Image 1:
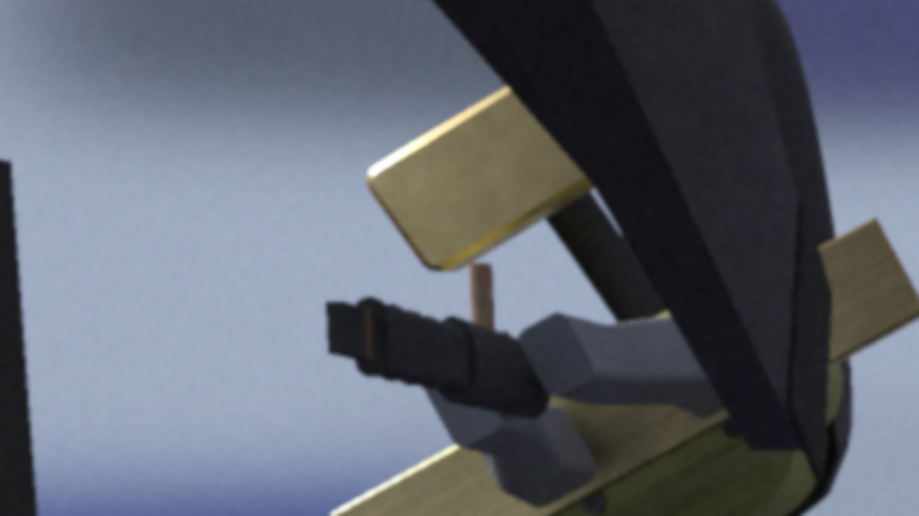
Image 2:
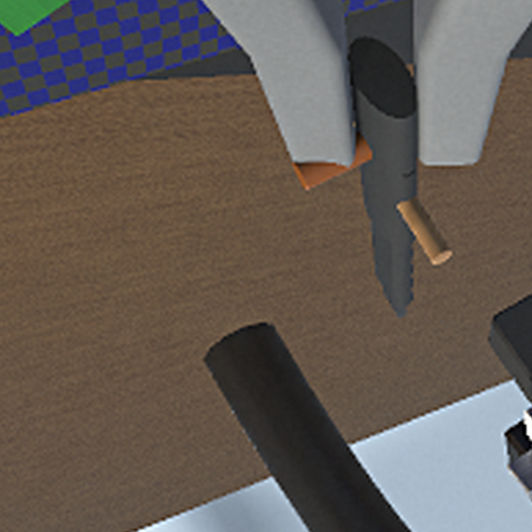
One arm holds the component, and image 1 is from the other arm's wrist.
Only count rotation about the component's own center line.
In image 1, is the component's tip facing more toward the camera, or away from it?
Toward

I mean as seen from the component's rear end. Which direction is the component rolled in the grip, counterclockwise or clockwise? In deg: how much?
Counterclockwise, 27 degrees

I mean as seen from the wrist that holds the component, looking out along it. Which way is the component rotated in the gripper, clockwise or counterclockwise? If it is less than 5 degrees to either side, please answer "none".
Counterclockwise
